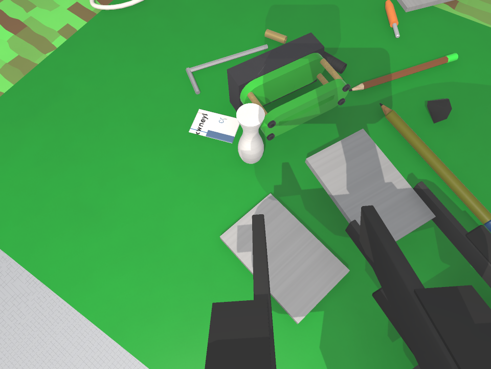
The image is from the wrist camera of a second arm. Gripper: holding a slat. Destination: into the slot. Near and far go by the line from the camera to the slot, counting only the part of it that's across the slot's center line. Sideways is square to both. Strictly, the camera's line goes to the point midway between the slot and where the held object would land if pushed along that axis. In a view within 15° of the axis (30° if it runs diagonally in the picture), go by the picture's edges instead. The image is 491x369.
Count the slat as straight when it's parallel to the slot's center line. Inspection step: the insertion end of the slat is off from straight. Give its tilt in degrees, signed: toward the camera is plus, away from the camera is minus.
2°
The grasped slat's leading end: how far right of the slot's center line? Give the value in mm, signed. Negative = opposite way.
0
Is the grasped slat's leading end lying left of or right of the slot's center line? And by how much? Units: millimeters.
0 mm
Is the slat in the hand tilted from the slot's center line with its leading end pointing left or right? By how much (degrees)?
Right, 1 degree
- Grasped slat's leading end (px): (334, 145)
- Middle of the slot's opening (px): (306, 110)
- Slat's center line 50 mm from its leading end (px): (374, 197)
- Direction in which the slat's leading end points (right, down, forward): [-0.50, -0.79, 0.35]
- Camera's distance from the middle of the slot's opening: 30.1 cm
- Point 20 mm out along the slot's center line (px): (320, 127)
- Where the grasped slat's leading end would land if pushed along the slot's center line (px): (306, 110)
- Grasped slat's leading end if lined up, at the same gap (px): (334, 144)
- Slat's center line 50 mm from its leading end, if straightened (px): (374, 196)
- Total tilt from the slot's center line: 2 degrees
